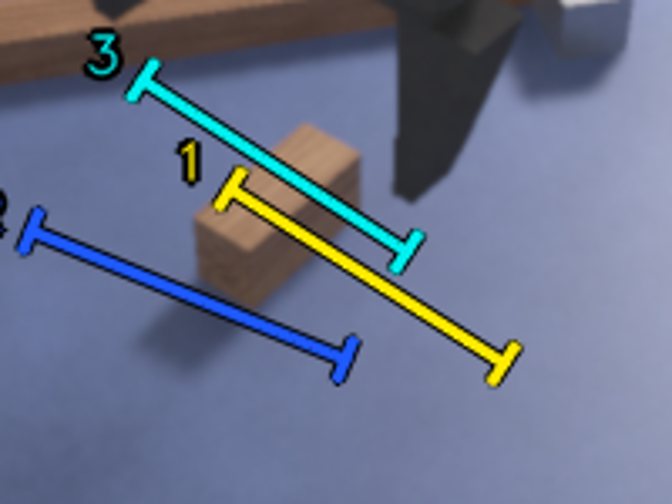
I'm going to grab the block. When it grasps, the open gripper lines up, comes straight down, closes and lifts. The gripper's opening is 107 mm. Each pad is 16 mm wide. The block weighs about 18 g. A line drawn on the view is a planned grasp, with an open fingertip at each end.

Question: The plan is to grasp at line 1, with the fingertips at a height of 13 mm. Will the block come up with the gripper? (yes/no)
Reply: yes
